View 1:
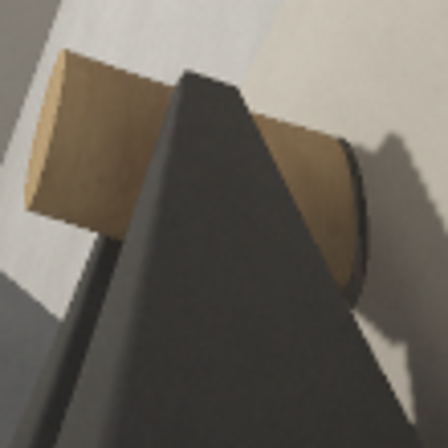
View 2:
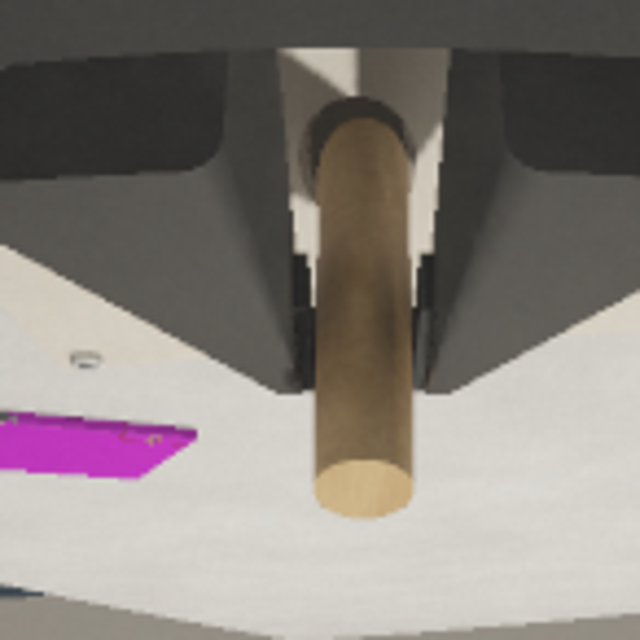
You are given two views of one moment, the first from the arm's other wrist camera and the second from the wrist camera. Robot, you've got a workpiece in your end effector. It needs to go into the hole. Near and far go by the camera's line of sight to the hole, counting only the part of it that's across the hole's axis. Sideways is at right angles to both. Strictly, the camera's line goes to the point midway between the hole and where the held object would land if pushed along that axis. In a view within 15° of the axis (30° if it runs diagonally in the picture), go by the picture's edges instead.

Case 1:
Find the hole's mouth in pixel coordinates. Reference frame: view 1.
(339, 220)

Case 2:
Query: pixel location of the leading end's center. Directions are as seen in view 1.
(331, 209)

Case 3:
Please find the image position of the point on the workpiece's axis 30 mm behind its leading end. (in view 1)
(89, 139)

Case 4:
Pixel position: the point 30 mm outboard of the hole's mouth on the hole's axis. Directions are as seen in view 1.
(89, 155)

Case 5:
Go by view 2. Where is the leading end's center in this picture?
(363, 180)

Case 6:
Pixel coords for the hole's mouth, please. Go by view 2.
(358, 166)

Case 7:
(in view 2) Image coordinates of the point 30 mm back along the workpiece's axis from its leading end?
(363, 442)

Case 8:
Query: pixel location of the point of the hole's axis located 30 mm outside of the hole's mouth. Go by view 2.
(374, 433)

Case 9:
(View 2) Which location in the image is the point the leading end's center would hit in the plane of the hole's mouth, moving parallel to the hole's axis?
(363, 176)

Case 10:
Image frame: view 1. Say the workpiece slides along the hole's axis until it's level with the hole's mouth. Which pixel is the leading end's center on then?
(335, 210)

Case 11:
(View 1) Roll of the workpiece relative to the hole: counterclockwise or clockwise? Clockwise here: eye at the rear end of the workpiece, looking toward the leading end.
clockwise

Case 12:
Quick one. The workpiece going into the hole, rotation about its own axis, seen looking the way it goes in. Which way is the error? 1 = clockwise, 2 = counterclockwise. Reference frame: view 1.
1

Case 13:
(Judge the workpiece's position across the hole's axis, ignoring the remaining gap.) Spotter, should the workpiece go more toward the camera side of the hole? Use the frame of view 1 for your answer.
Yes

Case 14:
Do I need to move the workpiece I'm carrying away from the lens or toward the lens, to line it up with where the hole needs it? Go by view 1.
I need to move it toward the lens.

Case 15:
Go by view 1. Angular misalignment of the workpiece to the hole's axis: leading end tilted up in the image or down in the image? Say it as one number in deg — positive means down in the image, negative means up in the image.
+1

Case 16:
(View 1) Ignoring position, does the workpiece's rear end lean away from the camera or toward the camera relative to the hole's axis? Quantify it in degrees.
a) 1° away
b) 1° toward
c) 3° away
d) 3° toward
d

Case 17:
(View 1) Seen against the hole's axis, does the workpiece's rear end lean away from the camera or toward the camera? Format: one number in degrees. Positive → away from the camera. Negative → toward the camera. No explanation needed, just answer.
-3

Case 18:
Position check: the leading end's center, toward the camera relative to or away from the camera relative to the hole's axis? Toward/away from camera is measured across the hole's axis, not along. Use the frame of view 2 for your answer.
away

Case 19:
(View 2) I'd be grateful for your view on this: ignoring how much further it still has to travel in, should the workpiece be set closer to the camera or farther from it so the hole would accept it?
closer

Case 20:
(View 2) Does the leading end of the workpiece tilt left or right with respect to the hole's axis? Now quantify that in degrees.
right, 3°

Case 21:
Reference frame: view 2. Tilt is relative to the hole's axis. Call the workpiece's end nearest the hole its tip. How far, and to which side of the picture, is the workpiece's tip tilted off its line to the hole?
3° to the right
